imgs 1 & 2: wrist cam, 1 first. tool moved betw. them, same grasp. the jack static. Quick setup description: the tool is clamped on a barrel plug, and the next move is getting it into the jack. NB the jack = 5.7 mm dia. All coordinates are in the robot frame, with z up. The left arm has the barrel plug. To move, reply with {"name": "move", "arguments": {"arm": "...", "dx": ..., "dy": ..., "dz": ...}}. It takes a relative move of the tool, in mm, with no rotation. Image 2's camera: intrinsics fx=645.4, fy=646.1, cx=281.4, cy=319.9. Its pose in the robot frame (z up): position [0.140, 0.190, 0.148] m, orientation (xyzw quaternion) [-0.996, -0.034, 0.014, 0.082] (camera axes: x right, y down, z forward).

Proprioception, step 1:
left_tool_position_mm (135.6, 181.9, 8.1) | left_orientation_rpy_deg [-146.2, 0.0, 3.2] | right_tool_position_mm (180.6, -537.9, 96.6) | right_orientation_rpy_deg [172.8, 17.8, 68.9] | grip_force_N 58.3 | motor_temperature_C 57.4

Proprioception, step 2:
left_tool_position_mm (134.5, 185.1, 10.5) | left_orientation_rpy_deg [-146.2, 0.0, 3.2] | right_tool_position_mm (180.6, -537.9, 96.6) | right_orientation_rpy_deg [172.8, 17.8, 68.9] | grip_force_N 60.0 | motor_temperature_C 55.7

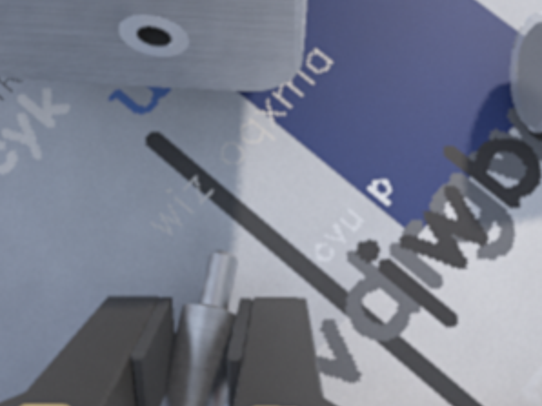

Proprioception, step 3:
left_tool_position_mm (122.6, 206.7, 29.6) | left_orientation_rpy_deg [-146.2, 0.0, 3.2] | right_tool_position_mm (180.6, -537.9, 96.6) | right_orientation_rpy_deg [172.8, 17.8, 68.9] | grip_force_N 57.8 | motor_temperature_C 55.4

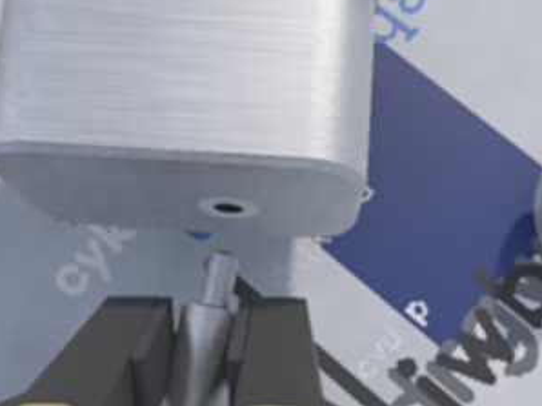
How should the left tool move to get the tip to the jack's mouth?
{"name": "move", "arguments": {"arm": "left", "dx": 0.0, "dy": 8.7, "dz": 0.0}}

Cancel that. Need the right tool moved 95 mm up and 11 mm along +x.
{"name": "move", "arguments": {"arm": "right", "dx": 11.0, "dy": 0.0, "dz": 95.0}}
